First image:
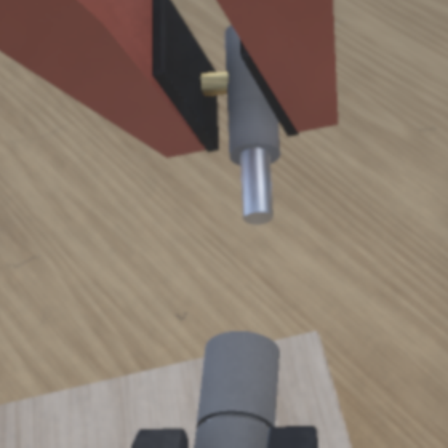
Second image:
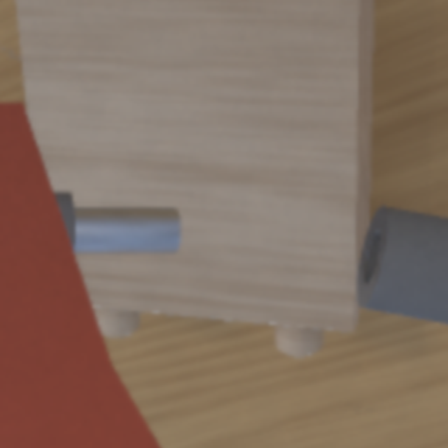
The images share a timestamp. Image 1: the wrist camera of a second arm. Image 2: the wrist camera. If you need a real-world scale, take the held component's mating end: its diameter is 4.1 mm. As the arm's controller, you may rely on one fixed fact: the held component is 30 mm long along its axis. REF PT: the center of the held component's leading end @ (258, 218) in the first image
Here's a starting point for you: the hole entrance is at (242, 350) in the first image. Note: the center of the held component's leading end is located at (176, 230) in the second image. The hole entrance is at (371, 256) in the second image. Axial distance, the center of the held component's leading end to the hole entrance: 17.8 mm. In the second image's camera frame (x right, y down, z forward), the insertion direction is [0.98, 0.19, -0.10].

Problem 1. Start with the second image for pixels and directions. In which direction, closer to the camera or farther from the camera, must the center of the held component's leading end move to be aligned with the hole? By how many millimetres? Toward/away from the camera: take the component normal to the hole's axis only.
farther, 3.6 mm
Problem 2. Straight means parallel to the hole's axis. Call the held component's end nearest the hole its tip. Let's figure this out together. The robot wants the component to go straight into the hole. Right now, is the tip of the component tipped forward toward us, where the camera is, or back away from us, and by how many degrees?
Back away from us, 7 degrees.
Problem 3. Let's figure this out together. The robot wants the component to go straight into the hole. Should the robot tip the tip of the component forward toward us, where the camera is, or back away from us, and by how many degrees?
Forward toward us, 7 degrees.
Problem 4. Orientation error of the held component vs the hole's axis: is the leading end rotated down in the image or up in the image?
up
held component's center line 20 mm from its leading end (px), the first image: (251, 90)
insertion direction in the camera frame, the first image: [-0.02, 0.72, -0.69]
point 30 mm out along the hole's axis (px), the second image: (41, 194)
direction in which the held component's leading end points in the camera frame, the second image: [1.00, 0.00, 0.00]
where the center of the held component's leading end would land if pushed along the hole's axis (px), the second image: (378, 268)
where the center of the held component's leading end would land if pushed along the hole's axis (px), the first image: (248, 335)
